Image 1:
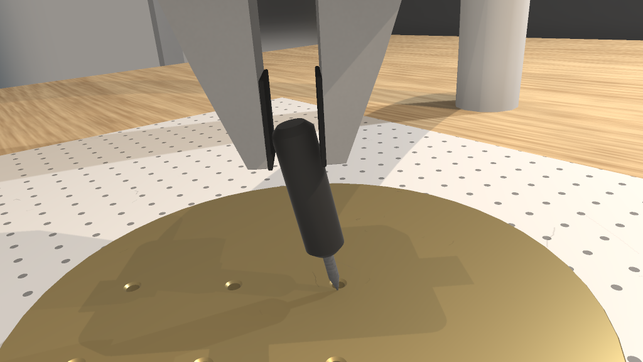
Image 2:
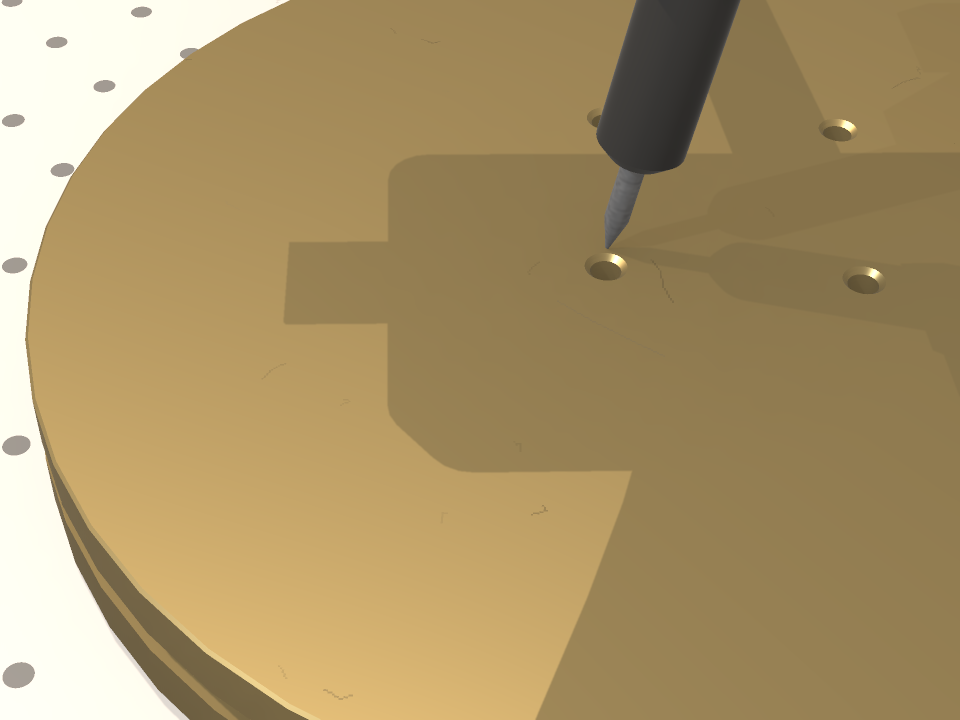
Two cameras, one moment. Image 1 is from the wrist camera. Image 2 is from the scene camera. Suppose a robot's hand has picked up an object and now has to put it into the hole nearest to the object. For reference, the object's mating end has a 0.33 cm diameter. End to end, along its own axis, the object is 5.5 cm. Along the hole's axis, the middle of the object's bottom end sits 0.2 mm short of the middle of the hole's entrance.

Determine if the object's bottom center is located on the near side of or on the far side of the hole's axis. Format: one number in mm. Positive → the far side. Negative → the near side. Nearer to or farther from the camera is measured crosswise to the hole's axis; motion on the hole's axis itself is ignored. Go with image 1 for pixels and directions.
-4

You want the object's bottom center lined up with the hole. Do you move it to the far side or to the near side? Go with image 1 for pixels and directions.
far side

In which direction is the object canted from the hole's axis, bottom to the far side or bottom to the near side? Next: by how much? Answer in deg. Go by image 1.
2° to the far side

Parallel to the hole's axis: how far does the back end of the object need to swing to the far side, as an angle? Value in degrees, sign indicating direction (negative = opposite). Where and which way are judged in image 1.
2

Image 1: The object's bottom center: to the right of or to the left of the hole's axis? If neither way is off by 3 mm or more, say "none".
none

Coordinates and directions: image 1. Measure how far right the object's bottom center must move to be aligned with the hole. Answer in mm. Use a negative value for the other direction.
0
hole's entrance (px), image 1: x=338, y=283
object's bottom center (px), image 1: x=337, y=289
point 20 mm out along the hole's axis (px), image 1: x=335, y=227
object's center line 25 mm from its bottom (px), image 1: x=318, y=221
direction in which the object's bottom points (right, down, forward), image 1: [0.24, 0.89, 0.40]
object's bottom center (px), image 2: x=607, y=247
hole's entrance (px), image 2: x=606, y=266
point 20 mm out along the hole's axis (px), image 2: x=618, y=141
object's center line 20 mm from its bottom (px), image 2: x=647, y=123
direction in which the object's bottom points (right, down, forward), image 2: [-0.21, 0.73, 0.65]
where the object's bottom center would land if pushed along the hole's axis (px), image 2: x=606, y=248
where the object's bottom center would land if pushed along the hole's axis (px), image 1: x=337, y=290
